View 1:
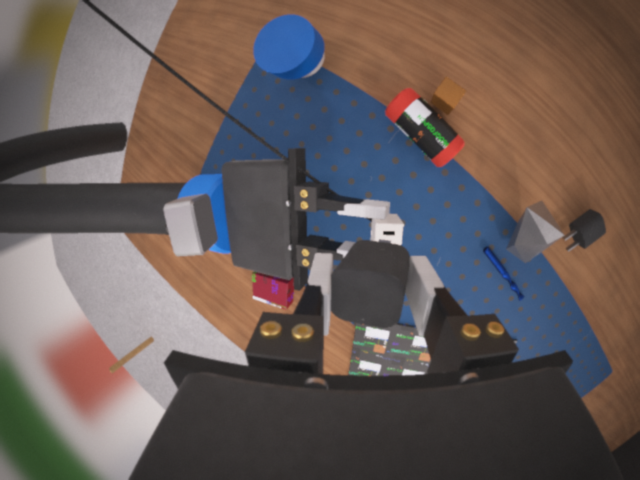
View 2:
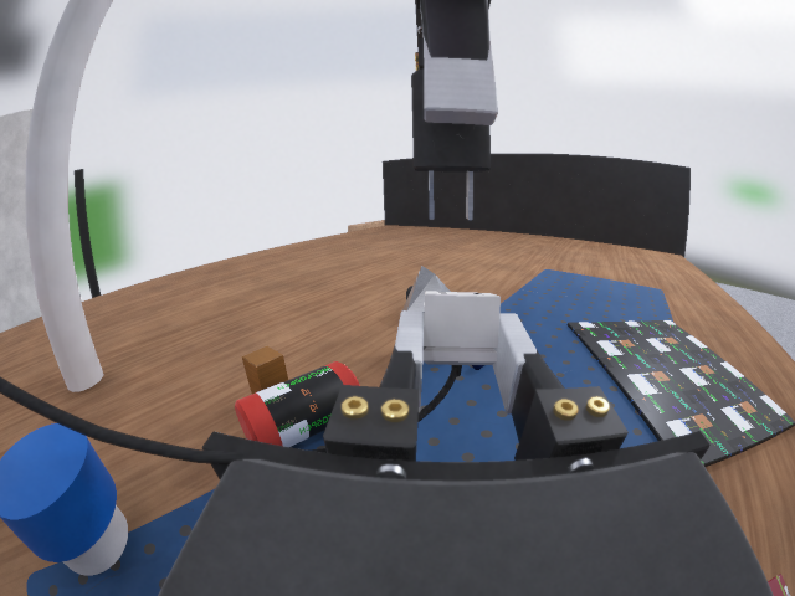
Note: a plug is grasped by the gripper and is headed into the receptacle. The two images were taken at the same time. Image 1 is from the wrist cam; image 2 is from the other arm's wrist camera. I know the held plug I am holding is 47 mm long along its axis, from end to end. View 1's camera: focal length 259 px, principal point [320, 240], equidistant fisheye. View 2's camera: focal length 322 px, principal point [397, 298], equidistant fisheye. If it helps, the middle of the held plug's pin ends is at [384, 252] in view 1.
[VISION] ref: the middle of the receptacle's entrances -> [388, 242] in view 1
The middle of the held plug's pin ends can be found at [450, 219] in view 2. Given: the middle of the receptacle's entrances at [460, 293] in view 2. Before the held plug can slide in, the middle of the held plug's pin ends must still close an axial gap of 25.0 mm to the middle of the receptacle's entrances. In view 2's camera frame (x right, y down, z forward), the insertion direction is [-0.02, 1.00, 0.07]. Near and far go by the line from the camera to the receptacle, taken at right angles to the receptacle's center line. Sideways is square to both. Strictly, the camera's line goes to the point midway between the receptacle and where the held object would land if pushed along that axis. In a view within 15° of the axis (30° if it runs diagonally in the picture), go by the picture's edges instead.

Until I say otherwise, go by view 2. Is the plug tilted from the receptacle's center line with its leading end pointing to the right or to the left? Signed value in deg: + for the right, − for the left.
-0.4
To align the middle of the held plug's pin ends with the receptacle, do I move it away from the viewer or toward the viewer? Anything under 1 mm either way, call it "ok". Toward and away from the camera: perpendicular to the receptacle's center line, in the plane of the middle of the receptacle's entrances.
Away
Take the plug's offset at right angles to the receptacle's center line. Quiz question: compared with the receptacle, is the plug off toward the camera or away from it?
Toward it
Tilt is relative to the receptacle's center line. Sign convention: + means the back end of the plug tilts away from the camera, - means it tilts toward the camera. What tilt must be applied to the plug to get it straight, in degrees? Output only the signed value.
+16.2
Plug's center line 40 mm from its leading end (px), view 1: [368, 290]
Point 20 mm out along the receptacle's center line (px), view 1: [393, 256]
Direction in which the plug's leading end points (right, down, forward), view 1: [0.37, -0.32, 0.87]
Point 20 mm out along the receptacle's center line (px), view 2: [461, 236]
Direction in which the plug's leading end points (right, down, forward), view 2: [0.02, 0.94, 0.34]
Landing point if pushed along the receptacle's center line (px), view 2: [448, 293]
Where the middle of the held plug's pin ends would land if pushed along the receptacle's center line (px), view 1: [378, 235]
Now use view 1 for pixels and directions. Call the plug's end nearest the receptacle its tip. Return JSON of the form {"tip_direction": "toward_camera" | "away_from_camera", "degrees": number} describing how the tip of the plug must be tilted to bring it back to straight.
{"tip_direction": "toward_camera", "degrees": 7.7}
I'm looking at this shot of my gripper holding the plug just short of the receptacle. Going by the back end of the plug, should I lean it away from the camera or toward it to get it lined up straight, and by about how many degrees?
Away from the camera, 7.7°
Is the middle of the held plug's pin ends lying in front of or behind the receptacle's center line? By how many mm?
In front, 6.8 mm
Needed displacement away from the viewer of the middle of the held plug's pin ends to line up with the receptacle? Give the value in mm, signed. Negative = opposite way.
6.8
